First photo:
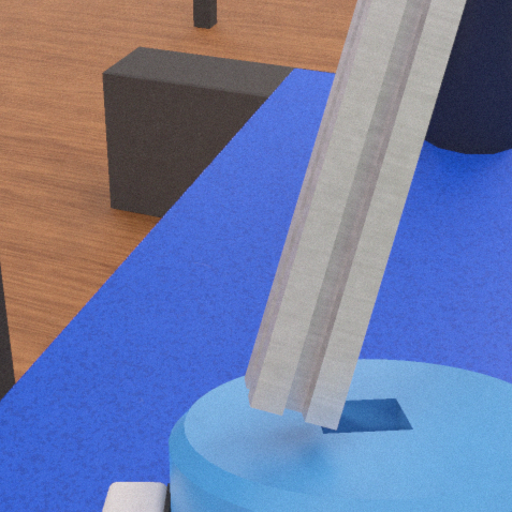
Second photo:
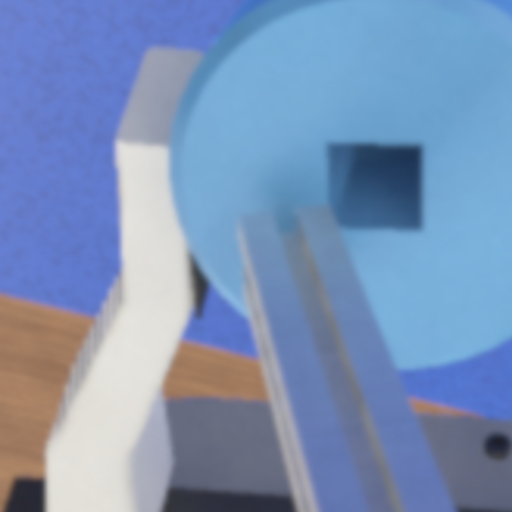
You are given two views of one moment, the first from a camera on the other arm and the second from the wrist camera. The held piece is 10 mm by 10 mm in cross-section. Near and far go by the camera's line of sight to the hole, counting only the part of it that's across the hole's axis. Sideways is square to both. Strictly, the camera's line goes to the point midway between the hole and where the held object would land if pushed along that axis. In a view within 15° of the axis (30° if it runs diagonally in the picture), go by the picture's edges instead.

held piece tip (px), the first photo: (288, 403)
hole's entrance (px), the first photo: (361, 415)
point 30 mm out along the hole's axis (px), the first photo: (355, 173)
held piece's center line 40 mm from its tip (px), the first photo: (387, 72)
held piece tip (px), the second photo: (286, 250)
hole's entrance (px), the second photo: (375, 187)
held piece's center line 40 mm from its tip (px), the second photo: (349, 441)
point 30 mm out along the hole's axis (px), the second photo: (333, 316)
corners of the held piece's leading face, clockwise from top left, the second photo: (237, 215), (329, 204), (334, 284), (244, 297)
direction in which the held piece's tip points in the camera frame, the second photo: [-0.31, -0.33, 0.89]
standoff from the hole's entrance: 4 mm
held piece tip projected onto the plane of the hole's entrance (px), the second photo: (293, 234)
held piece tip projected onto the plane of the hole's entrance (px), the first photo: (289, 438)

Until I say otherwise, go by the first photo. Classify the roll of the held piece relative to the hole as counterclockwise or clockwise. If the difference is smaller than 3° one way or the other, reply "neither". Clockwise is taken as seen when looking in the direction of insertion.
neither

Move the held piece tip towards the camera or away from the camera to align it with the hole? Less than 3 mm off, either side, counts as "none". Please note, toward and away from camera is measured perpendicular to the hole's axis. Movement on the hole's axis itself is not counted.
away

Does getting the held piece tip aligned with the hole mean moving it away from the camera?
yes

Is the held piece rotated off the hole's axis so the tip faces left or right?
left

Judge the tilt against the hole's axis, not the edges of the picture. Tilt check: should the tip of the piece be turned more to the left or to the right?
right

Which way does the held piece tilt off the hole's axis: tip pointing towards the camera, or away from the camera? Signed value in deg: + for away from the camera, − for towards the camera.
-3

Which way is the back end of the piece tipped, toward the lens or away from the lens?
Away from the lens

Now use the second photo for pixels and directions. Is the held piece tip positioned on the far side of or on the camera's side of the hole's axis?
far side

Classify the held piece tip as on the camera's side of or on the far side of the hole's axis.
far side
